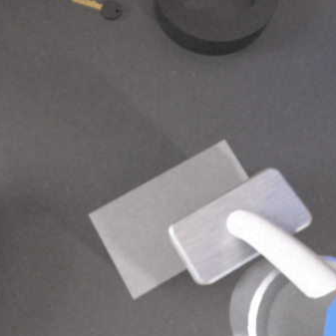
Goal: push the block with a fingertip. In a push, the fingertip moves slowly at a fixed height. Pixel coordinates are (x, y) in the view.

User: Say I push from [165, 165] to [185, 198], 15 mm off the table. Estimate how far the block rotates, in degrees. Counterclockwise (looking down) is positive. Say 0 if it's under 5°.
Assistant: -19
